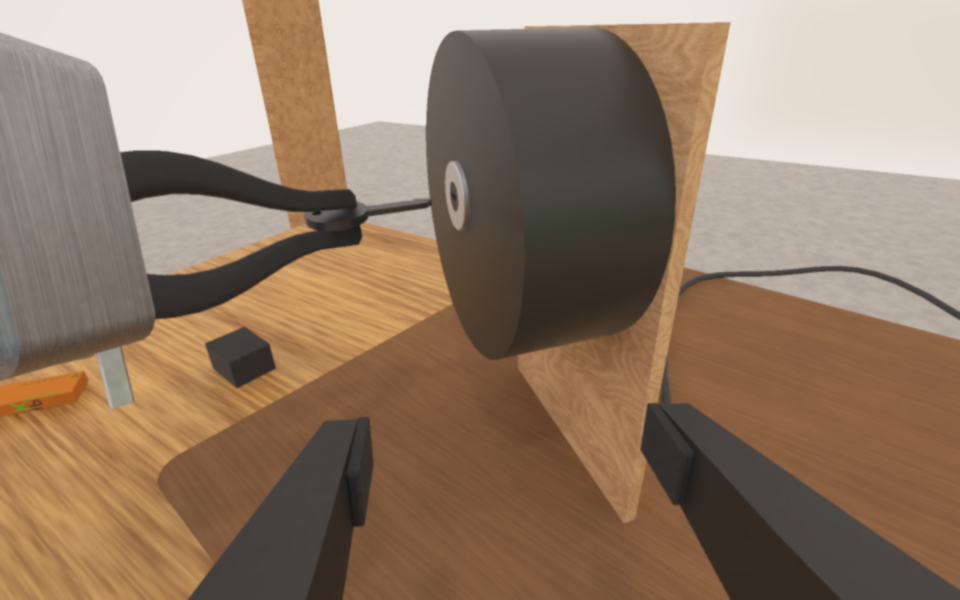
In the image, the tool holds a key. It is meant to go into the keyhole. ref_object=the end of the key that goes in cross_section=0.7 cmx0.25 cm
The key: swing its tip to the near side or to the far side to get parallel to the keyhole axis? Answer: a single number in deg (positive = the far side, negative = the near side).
-2
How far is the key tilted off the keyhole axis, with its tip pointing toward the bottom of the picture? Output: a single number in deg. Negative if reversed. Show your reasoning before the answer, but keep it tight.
Tip at [430, 201]
50 mm back along its center line: [307, 219]
If it were straight, that would be at [307, 216]
The difference has a component of 2.3 px toward the bottom of the picture
At about 2.6 px/mm, that's 2.3 / 2.6 = 0.9 mm
Its rear end leans asin(0.9 / 50) = 1° that way, so its tip points toward the top of the picture
=> -1
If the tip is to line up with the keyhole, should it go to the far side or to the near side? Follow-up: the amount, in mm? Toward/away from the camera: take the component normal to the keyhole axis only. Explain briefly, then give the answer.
Tip at [430, 201], keyhole at [454, 196]
Gap along the axis ≈ 11.1 mm
Pushed straight in, it lands at [456, 198]
Its miss has a component of 1.8 px to the near side
Scale that way ≈ 0.59 px/mm
Offset = 1.8 / 0.59 = 3.1 mm
=> Far side, 3.1 mm
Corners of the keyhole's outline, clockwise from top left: [451, 191], [456, 195], [456, 202], [451, 197]
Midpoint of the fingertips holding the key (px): [357, 216]
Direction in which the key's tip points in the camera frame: [0.93, -0.19, 0.30]
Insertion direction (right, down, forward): [0.95, -0.17, 0.27]
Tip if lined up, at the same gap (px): [429, 199]
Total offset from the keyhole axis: 3.2 mm
